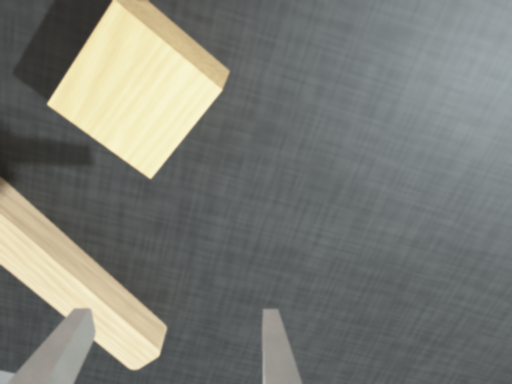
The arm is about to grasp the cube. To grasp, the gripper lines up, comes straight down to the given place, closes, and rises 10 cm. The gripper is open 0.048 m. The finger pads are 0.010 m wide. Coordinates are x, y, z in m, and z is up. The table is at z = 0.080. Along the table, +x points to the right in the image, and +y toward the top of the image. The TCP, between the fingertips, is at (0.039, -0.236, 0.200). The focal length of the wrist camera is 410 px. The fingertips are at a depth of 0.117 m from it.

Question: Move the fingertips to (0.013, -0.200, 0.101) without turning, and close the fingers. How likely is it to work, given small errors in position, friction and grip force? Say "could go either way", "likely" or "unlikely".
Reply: unlikely

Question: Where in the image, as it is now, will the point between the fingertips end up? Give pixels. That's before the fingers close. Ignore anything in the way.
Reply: (152, 112)

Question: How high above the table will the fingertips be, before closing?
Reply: 0.021 m

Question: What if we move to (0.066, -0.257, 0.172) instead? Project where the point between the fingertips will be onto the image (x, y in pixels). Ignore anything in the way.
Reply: (270, 312)

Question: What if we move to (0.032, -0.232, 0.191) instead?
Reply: (161, 289)

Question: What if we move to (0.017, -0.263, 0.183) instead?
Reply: (130, 346)

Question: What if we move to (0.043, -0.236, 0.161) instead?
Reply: (207, 246)

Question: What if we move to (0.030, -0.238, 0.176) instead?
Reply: (164, 274)

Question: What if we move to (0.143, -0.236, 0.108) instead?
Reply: (424, 187)

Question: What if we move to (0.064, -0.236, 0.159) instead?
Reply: (263, 243)

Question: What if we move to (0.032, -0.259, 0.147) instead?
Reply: (188, 276)
